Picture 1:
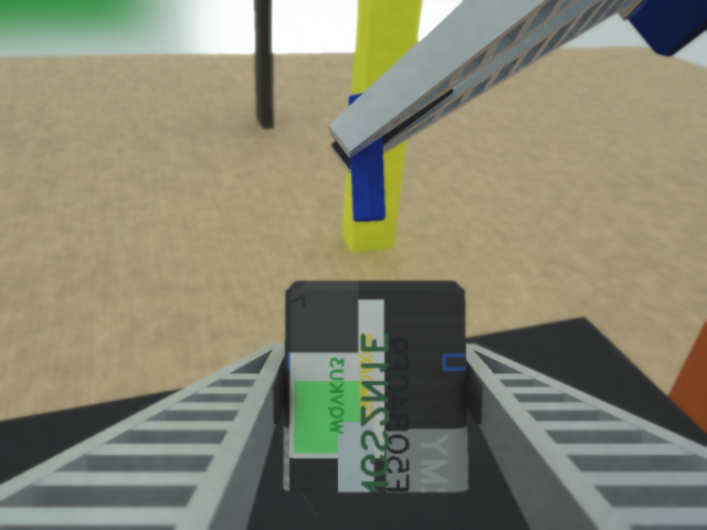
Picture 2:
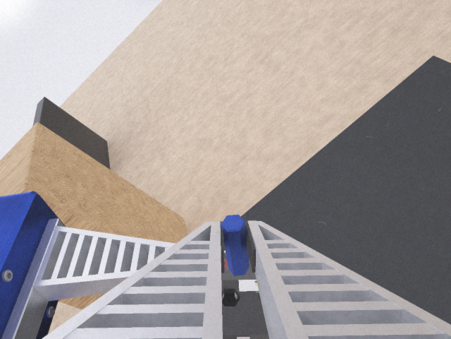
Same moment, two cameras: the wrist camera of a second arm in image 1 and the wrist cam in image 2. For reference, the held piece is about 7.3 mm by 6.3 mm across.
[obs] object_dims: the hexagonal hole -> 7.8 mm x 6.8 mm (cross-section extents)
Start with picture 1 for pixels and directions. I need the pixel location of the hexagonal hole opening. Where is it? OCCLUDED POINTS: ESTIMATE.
(391, 282)
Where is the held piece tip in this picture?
(369, 221)
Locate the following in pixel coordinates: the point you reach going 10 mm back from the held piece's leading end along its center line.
(367, 169)
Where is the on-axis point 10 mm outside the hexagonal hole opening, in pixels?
(391, 230)
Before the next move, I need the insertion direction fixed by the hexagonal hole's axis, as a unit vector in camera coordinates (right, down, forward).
[0.00, 1.00, -0.07]
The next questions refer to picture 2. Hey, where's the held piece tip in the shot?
(238, 267)
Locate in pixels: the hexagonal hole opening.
(229, 296)
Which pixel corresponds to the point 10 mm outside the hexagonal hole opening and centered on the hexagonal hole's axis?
(230, 282)
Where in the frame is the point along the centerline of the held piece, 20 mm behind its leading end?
(234, 231)
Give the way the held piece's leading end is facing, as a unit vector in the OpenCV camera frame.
[0.10, 0.74, 0.67]
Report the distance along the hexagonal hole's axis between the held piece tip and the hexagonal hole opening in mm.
12.2 mm
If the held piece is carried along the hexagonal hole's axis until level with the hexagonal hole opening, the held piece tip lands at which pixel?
(237, 285)
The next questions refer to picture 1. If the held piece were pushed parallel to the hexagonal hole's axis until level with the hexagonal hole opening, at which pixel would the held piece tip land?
(369, 283)
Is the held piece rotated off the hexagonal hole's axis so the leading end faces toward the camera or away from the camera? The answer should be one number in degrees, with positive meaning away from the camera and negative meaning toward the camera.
6
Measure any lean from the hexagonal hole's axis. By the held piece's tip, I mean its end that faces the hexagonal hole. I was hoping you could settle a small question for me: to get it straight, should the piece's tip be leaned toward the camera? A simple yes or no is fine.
Yes
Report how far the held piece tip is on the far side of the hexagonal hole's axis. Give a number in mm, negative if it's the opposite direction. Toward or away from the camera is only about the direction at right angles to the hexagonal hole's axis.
2.8
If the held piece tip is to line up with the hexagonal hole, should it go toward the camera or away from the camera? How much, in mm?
Toward, 2.8 mm
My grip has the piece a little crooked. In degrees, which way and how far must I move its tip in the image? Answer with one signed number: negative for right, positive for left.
2°
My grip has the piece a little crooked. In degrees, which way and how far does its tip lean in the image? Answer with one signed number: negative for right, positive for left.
-2°
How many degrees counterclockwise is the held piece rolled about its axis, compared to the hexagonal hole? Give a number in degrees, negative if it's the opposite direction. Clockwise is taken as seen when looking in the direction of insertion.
0
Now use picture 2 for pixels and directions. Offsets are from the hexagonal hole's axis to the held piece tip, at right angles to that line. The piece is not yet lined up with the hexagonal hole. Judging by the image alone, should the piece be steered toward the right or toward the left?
Toward the left
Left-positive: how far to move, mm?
2.7 mm
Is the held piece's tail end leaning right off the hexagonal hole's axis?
No
